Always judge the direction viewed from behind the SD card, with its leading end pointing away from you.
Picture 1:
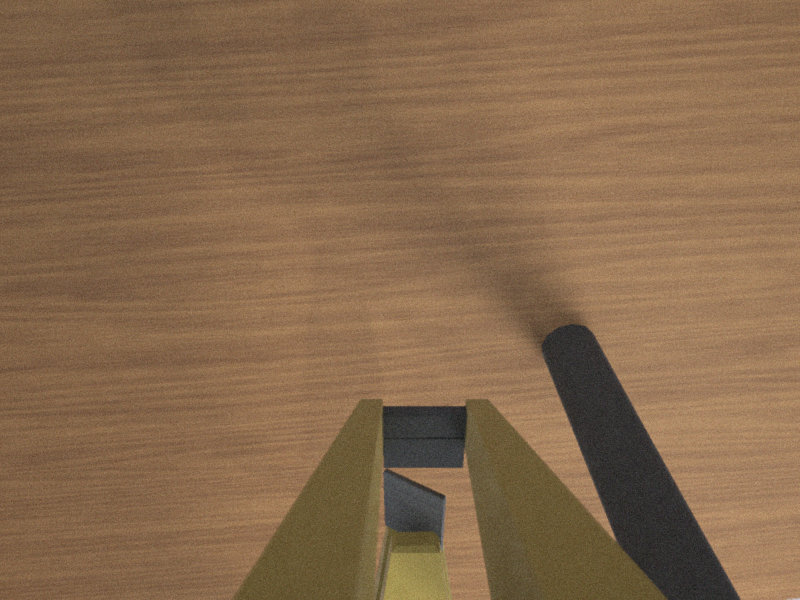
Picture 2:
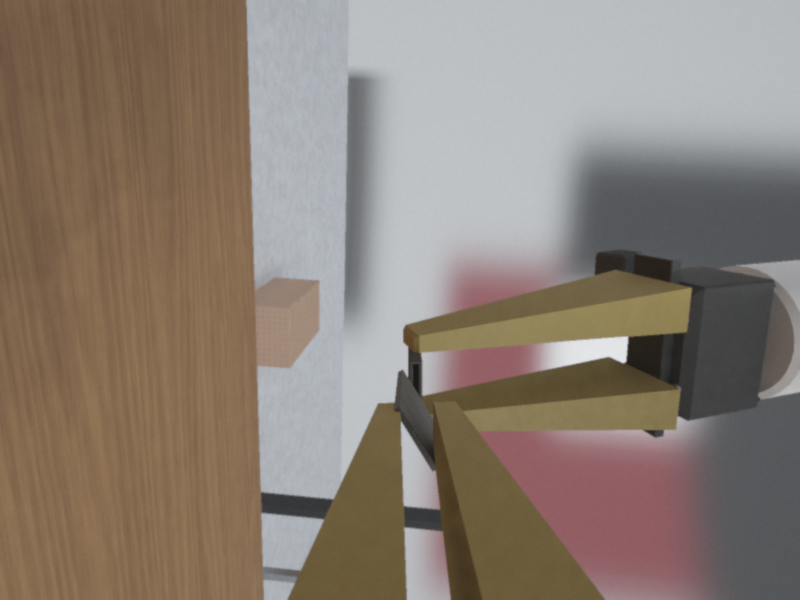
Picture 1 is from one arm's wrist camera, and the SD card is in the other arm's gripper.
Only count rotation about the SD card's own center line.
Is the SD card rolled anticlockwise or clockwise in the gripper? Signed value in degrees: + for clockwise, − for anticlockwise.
-29.4
